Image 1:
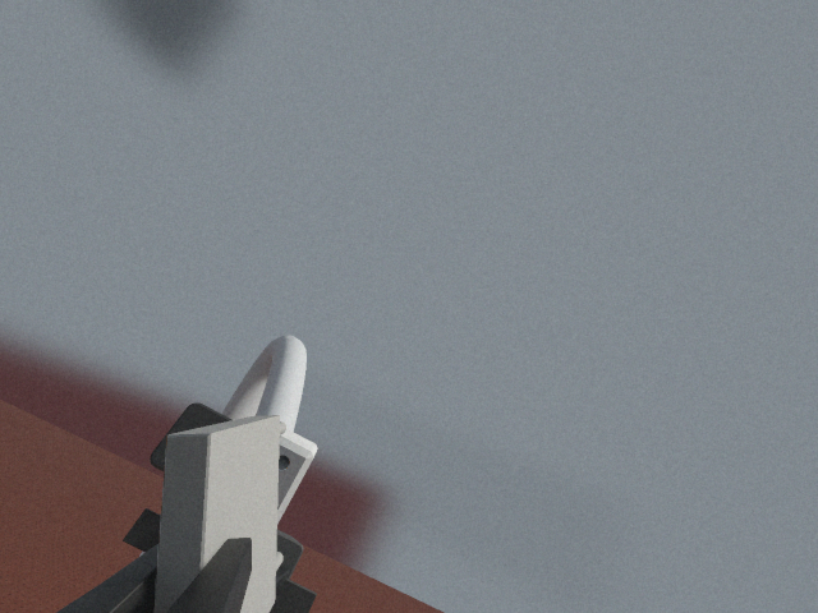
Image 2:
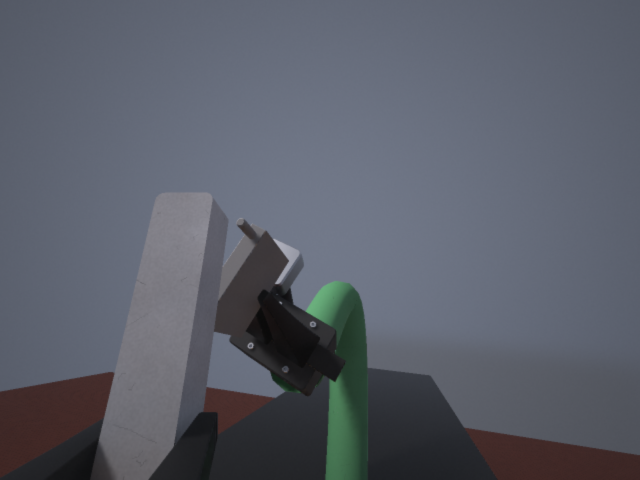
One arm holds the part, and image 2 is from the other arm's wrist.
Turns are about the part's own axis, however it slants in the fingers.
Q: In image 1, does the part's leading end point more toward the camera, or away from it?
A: away
